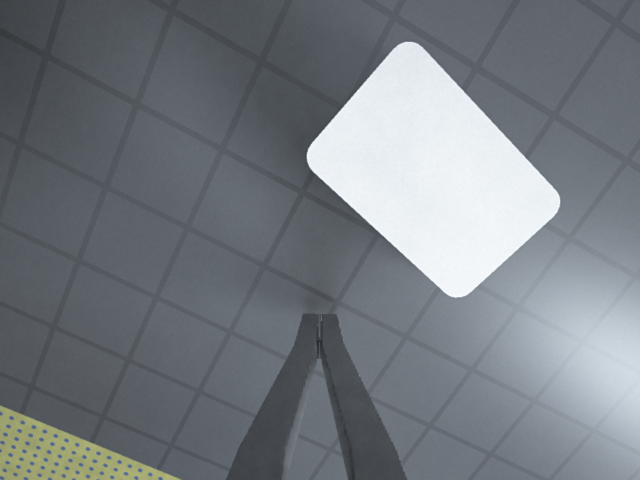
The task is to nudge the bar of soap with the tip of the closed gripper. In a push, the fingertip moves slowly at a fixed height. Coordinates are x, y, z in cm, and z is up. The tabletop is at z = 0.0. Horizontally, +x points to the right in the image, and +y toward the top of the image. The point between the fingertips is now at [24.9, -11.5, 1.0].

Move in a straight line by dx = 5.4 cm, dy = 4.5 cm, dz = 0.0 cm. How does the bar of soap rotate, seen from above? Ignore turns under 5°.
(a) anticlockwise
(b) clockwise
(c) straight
a
